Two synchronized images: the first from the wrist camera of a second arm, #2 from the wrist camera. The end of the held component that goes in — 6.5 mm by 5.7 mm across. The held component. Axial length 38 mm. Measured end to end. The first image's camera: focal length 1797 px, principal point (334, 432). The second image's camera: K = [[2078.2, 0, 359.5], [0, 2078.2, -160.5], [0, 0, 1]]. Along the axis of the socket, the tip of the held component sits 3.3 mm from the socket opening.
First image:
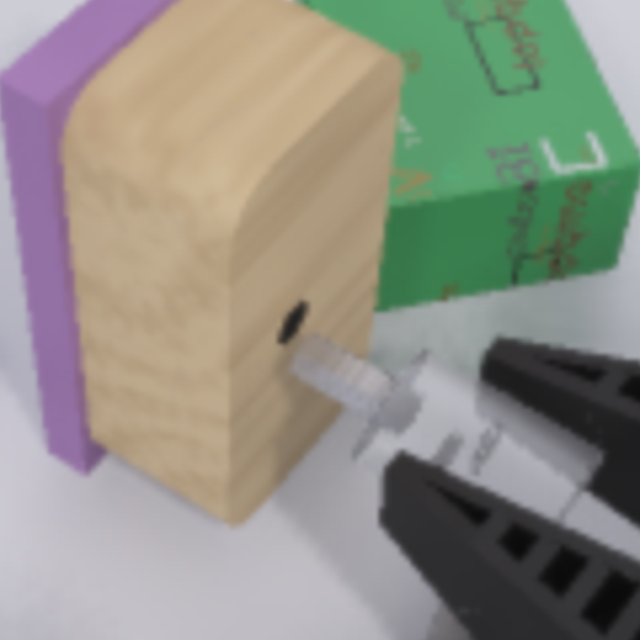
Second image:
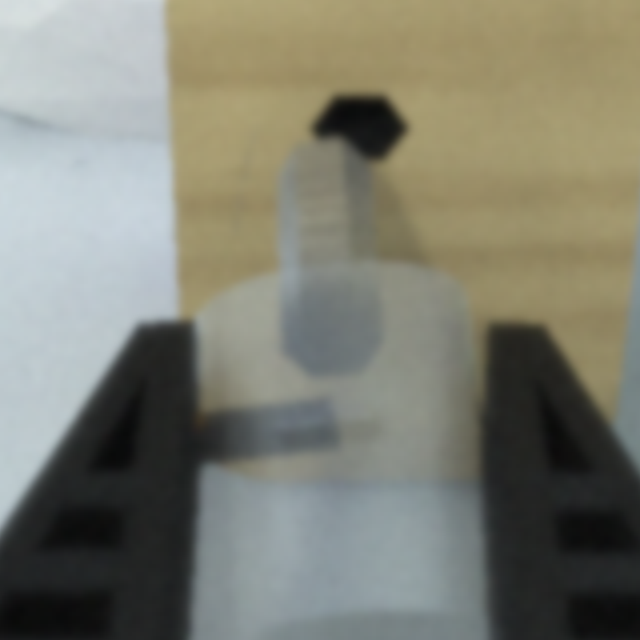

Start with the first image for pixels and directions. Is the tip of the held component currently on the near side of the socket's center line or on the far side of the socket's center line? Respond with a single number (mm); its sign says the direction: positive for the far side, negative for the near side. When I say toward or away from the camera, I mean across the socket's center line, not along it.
-1
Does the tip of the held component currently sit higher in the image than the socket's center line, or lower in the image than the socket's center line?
lower
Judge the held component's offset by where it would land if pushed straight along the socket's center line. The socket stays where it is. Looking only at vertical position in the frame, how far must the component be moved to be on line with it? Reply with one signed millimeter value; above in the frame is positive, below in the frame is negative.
+3 mm
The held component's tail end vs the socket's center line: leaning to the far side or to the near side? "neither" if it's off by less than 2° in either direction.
far side
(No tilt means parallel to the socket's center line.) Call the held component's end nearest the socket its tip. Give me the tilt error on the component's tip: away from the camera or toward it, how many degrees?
Toward the camera, 3.5°
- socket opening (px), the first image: (293, 322)
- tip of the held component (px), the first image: (302, 351)
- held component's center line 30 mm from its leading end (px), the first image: (511, 474)
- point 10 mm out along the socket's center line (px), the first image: (359, 361)
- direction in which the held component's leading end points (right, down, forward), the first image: [-0.83, -0.50, 0.22]
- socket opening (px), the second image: (359, 128)
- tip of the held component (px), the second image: (323, 168)
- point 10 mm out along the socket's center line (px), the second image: (362, 227)
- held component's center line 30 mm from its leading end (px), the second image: (342, 537)
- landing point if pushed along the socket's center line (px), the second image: (323, 136)
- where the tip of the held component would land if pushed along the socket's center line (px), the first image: (281, 339)
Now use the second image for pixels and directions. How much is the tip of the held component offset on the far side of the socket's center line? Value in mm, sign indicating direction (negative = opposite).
1
